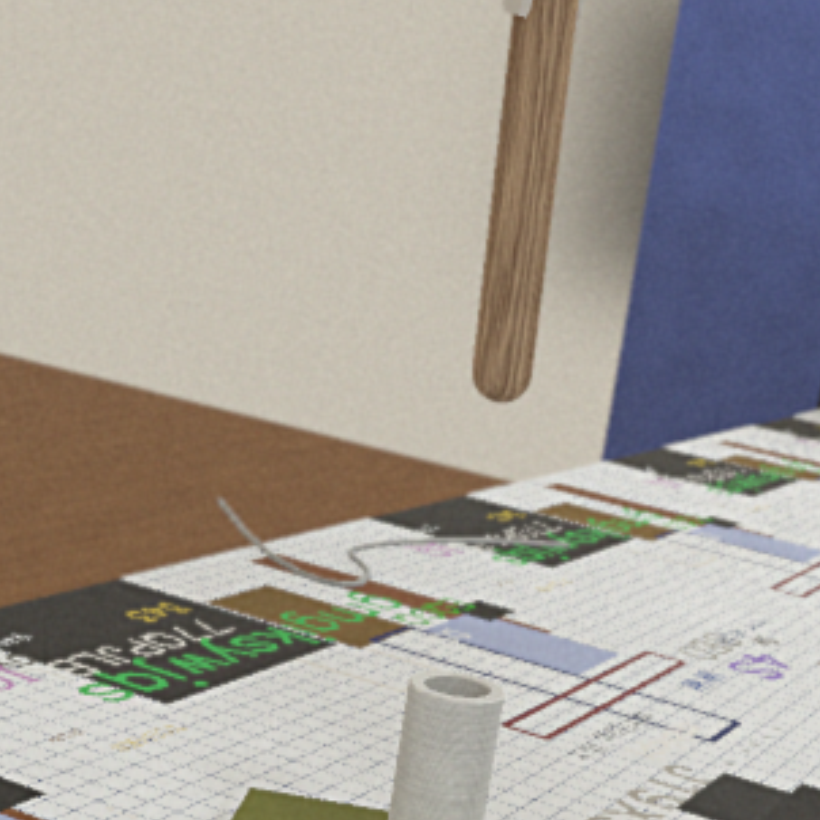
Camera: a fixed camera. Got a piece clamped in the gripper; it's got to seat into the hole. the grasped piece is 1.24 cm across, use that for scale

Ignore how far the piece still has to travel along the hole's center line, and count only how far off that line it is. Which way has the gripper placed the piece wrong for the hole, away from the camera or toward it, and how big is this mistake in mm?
Away from the camera, 3.4 mm.

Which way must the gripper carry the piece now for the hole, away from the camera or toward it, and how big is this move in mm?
Toward the camera, 3.4 mm.

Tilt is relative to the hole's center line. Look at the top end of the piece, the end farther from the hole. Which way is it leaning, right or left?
Left

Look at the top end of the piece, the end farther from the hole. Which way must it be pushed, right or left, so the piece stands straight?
Right
